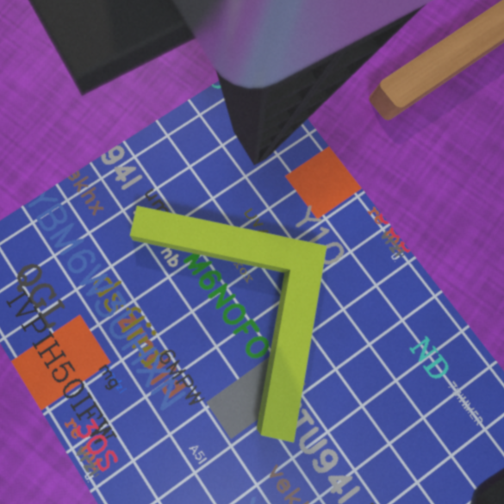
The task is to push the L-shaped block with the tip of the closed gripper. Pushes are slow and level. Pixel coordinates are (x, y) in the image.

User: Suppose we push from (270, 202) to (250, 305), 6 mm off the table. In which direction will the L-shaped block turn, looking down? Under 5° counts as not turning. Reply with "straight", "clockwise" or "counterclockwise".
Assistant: straight

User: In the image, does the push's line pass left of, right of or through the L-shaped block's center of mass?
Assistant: Through it

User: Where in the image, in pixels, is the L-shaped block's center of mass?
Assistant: (254, 291)
